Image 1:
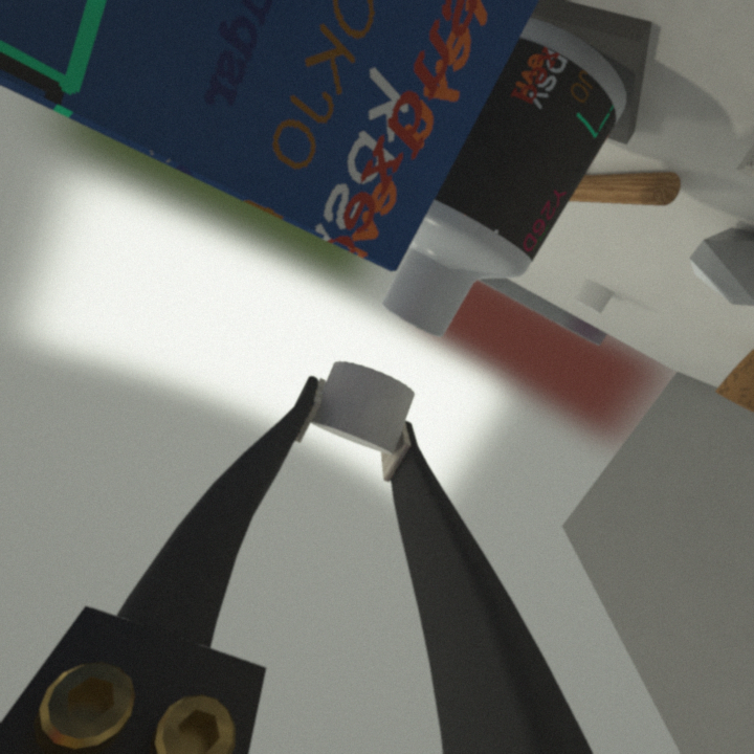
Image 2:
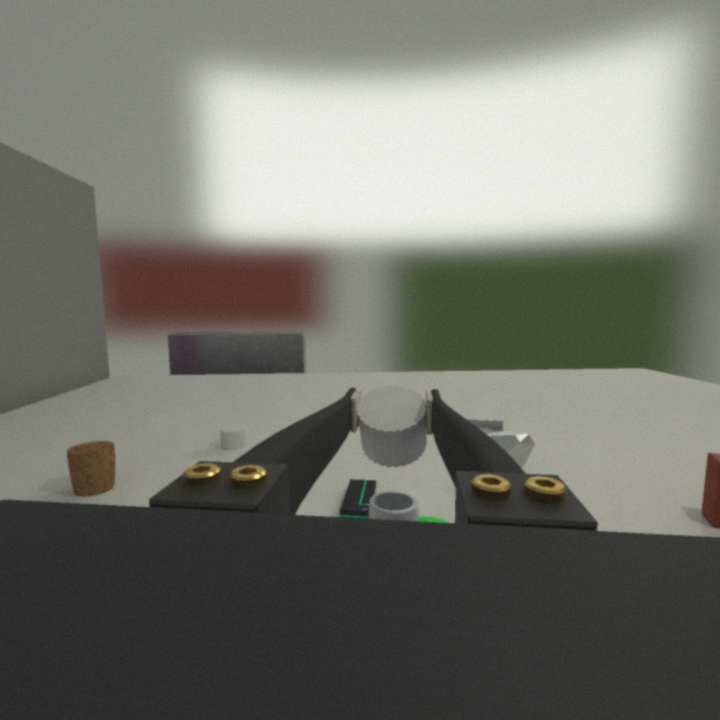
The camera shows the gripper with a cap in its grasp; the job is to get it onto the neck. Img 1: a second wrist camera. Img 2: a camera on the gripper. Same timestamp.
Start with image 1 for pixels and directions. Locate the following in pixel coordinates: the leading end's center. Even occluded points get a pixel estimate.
(374, 379)

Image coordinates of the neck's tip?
(411, 320)

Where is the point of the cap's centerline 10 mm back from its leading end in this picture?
(362, 409)

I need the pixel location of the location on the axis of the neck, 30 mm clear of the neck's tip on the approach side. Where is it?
(363, 407)

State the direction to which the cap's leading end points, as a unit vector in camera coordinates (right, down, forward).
[0.36, -0.91, 0.21]

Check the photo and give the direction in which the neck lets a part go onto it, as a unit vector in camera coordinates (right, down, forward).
[0.47, -0.85, -0.25]

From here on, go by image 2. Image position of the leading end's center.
(394, 442)

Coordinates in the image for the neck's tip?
(393, 501)

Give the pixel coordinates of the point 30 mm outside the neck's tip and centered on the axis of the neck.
(393, 430)

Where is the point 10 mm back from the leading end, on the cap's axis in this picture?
(392, 424)

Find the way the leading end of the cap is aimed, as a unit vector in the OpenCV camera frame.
[0.10, 0.81, 0.57]

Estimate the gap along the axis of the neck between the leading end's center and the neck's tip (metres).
0.0226

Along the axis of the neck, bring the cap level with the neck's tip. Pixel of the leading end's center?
(393, 493)

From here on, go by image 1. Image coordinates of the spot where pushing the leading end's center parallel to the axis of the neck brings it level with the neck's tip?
(409, 315)

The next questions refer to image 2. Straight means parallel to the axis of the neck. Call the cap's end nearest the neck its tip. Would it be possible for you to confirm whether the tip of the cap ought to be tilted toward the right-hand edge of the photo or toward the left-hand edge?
It ought to be tilted toward the left-hand edge.

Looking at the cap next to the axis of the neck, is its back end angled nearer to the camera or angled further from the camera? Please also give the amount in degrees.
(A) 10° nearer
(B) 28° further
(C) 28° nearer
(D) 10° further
C

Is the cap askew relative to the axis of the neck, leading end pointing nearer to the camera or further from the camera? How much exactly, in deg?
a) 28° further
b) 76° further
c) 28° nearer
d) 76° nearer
a

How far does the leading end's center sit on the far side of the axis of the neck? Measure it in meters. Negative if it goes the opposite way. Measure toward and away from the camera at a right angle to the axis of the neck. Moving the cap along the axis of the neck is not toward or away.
0.0074

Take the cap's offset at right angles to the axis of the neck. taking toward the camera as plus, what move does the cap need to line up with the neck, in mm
+7.4 mm

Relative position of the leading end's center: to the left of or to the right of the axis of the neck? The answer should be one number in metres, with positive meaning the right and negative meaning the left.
0.0001
